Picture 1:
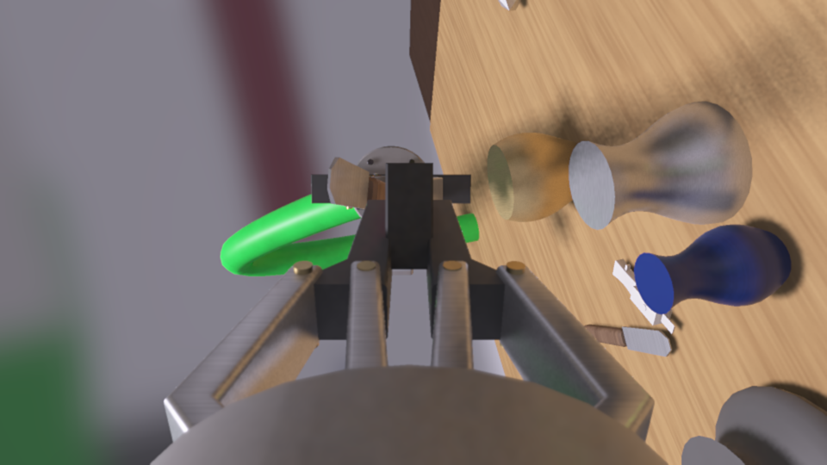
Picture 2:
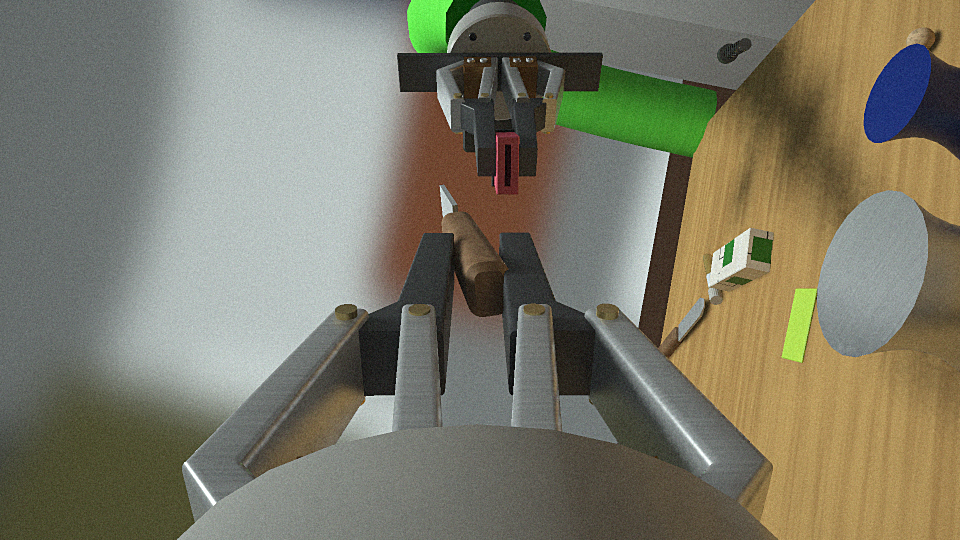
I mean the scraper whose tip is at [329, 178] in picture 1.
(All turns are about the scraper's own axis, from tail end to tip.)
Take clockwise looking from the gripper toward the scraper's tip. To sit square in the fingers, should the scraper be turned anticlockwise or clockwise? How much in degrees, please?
5.0° clockwise
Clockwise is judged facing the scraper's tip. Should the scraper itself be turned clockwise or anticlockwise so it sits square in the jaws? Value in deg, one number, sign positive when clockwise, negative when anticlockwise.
-5.0
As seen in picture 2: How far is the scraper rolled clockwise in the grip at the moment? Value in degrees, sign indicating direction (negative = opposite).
-5.0
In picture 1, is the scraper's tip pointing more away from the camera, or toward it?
Toward
